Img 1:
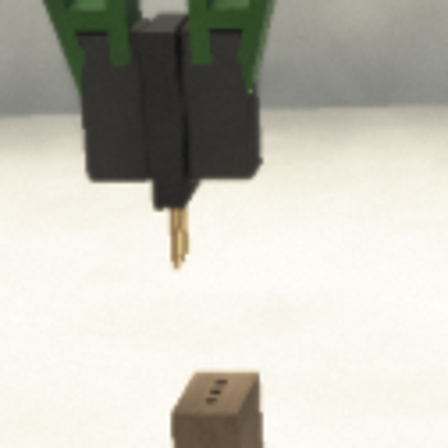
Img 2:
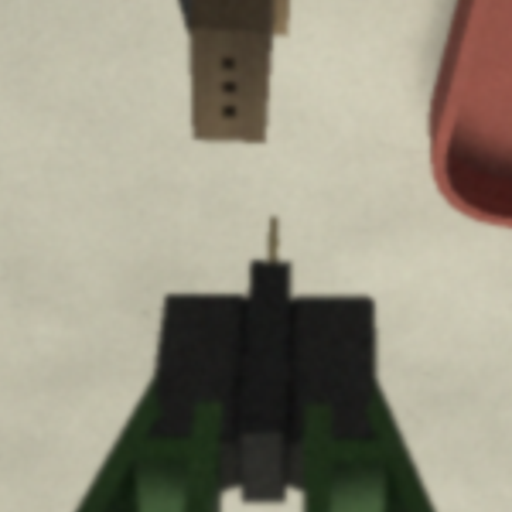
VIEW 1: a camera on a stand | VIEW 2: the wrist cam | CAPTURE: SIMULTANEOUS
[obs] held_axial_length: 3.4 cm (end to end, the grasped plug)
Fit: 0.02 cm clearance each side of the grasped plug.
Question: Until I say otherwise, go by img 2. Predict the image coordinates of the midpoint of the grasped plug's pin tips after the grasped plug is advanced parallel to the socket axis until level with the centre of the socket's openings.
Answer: (278, 166)
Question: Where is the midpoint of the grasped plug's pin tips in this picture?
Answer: (274, 243)
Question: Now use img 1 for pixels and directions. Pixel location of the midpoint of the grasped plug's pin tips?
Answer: (181, 261)
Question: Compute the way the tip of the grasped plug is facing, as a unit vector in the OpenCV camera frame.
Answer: [0.00, 0.96, 0.29]
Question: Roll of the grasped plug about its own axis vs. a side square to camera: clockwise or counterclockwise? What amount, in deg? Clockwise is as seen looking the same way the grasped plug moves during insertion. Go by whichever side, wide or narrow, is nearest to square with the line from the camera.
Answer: Hard to tell from this view: probably between 34° clockwise and 6° clockwise. I'd look again from closer, or from another side.
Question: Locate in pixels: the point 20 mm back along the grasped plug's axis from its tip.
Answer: (171, 122)
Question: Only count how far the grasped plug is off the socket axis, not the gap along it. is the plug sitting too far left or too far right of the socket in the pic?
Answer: too far left
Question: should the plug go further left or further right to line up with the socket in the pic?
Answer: further right
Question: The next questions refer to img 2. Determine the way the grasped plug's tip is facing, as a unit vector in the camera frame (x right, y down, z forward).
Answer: [-0.02, -0.68, 0.74]
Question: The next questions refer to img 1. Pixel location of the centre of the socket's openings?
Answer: (215, 391)
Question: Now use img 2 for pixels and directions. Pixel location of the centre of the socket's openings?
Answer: (228, 88)
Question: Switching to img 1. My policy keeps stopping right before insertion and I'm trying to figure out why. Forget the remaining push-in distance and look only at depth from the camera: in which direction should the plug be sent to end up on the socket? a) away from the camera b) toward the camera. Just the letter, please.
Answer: b
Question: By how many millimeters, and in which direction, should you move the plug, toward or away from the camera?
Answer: 12.7 mm toward the camera
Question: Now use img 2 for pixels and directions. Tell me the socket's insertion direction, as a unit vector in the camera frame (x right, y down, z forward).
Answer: [-0.02, -0.68, 0.74]
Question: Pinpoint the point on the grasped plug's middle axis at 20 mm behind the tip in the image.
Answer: (268, 366)
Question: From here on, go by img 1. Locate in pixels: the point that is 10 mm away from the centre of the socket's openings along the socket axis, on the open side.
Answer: (211, 322)
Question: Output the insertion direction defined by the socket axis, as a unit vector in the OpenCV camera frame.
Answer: [0.00, 0.96, 0.29]
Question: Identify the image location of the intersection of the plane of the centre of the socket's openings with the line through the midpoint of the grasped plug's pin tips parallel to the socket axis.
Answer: (188, 361)
